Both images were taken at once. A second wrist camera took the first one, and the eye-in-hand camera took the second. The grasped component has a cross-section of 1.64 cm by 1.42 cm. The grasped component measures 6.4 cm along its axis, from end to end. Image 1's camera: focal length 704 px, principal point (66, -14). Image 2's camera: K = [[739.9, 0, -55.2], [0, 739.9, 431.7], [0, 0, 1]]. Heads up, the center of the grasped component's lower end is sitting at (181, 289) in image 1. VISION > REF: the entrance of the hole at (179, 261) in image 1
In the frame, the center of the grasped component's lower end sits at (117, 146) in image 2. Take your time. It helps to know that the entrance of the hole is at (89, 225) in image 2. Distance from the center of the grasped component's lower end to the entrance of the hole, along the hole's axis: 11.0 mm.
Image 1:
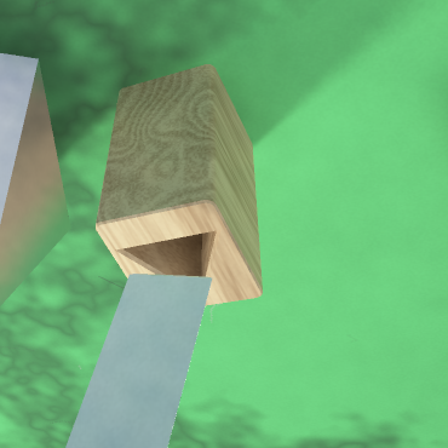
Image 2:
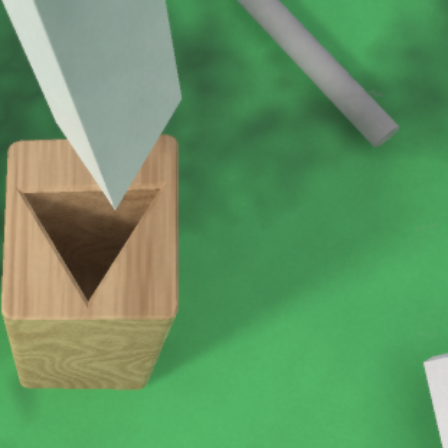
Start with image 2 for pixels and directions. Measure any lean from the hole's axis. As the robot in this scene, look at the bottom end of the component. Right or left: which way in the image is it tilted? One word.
right
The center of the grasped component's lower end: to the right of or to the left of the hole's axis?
right
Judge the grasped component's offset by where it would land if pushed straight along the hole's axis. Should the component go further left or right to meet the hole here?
left
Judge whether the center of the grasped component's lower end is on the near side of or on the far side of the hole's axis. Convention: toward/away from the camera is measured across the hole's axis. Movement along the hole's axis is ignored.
far side
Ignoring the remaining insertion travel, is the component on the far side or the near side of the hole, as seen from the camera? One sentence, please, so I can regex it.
It is on the far side.
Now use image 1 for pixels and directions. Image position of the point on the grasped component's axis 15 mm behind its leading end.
(157, 369)
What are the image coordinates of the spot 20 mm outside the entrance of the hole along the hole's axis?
(174, 358)
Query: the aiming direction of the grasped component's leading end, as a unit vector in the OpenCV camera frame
[0.38, -0.55, 0.74]
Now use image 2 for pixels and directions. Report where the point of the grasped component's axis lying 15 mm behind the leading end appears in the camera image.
(94, 75)
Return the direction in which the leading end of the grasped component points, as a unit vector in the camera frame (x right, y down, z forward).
[0.39, 0.19, 0.90]
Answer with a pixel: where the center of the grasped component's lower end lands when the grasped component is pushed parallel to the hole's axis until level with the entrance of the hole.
(112, 188)
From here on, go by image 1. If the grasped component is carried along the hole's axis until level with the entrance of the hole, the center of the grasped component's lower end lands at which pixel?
(183, 239)
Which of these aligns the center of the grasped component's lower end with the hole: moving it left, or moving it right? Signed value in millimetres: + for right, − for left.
-0.6
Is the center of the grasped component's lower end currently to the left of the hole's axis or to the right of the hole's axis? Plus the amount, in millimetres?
0.6 mm right
